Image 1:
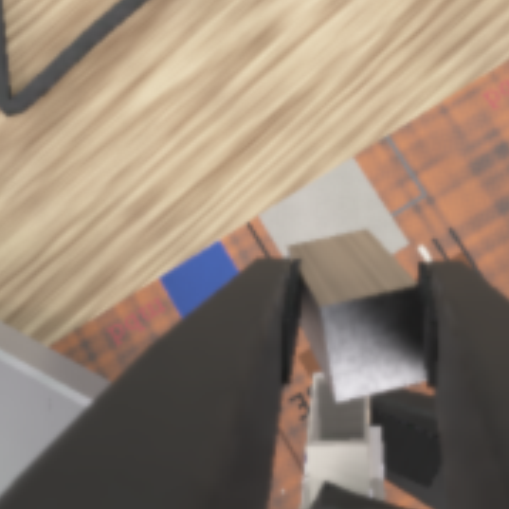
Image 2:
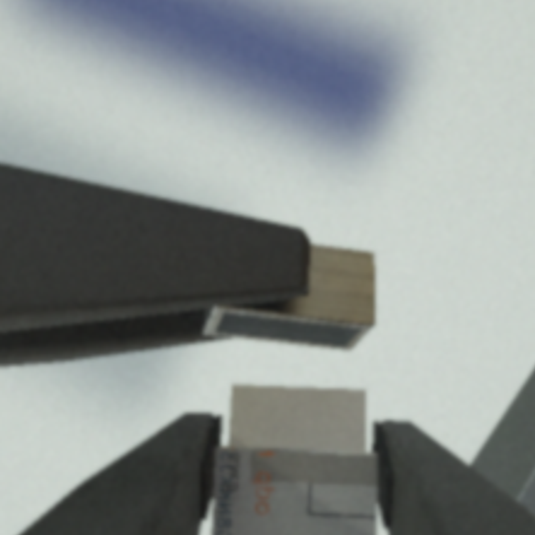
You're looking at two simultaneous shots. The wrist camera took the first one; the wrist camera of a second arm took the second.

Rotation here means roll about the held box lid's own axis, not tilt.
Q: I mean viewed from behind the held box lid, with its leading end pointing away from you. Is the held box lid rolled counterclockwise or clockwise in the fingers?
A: Counterclockwise

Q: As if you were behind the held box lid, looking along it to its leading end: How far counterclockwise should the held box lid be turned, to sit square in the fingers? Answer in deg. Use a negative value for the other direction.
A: -13.8

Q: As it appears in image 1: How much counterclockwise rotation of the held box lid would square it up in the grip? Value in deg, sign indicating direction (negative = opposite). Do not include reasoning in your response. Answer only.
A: -13.8
